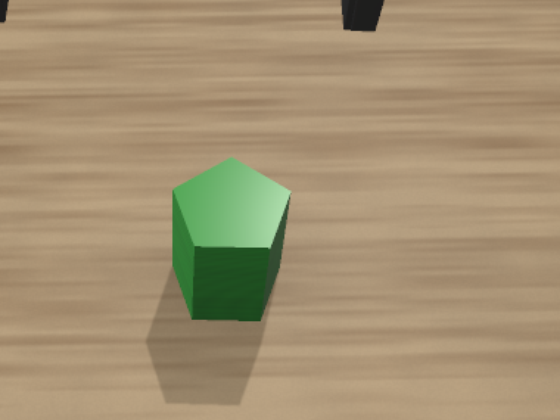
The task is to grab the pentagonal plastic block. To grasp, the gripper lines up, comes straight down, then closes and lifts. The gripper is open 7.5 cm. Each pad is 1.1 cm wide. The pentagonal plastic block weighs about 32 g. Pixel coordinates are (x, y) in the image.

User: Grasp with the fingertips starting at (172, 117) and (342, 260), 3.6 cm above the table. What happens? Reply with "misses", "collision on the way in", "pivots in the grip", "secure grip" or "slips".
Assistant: secure grip
